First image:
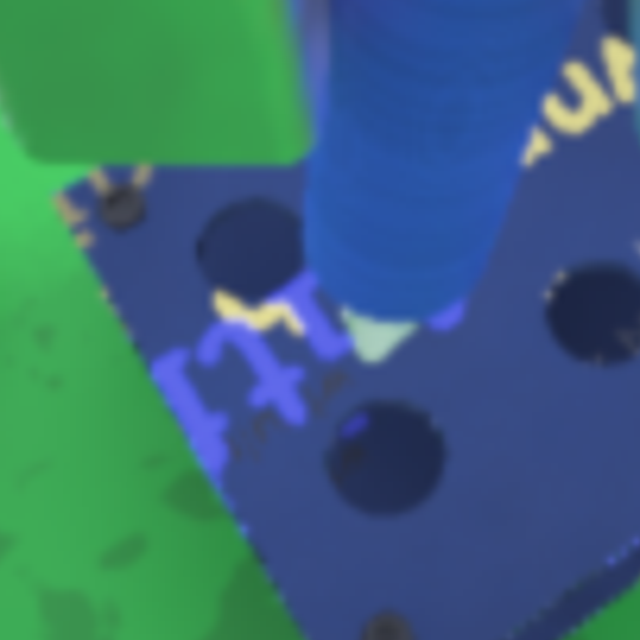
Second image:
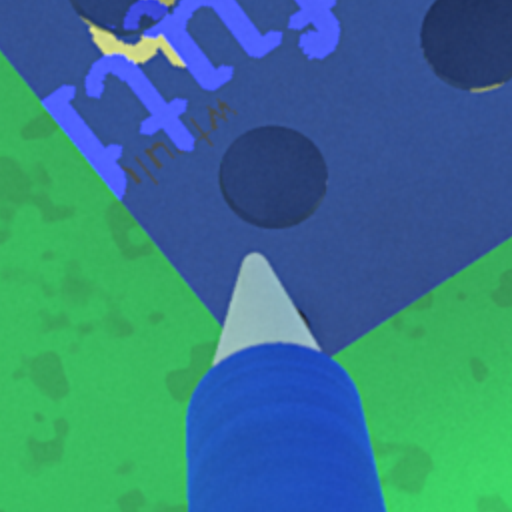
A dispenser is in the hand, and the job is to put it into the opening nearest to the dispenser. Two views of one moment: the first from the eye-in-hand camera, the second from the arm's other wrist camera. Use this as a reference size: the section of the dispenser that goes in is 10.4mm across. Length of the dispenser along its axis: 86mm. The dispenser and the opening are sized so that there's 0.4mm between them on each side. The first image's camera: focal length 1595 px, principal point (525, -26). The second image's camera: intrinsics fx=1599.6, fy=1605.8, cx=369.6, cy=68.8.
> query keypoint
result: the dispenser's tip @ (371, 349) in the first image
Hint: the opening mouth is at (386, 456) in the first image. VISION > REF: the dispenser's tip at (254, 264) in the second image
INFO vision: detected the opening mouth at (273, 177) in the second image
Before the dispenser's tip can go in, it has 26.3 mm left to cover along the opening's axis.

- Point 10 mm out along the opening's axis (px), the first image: (381, 424)
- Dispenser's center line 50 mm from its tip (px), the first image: (431, 79)
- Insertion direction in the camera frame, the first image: [-0.03, 0.53, 0.85]
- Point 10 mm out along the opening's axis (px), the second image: (267, 212)
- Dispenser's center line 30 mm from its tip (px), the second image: (277, 447)
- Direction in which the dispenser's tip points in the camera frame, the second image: [-0.12, -0.30, 0.95]
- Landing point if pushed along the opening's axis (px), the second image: (272, 166)
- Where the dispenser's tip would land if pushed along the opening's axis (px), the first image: (386, 443)
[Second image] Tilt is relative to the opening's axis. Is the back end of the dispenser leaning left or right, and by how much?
Right, 7.3°
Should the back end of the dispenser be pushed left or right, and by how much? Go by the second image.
Left, 7.3°
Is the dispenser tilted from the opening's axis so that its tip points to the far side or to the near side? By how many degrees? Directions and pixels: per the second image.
Near side, 1.0°
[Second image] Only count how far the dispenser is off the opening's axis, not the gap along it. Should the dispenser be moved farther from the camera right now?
Yes
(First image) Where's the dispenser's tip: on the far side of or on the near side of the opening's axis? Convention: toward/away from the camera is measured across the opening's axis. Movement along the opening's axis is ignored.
Far side
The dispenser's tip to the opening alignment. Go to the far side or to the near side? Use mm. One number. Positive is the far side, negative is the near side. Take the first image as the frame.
-1.2
